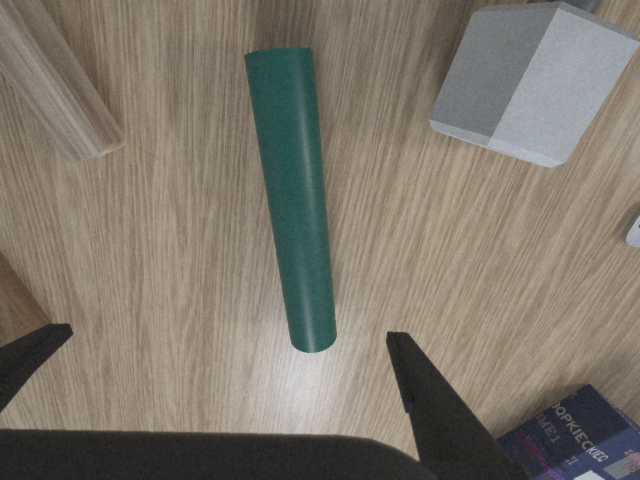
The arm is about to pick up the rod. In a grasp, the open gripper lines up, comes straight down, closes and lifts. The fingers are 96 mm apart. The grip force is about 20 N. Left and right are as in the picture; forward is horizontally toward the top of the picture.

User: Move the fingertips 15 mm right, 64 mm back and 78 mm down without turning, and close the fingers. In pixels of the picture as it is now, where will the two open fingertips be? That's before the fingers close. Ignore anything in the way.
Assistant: [222, 325] and [376, 329]

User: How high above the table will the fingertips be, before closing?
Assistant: 16 mm

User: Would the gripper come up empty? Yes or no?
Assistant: No

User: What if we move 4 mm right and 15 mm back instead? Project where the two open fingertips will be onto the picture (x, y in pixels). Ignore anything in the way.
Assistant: [100, 363] and [395, 370]

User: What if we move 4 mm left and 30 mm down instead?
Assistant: [118, 276] and [361, 282]

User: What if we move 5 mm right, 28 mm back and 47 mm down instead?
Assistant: [173, 307] and [372, 312]

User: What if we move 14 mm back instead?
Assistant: [86, 362] and [382, 368]

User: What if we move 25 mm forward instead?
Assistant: [41, 254] and [394, 264]

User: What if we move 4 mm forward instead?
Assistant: [68, 318] and [387, 326]

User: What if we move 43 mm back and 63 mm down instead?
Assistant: [181, 312] and [356, 316]
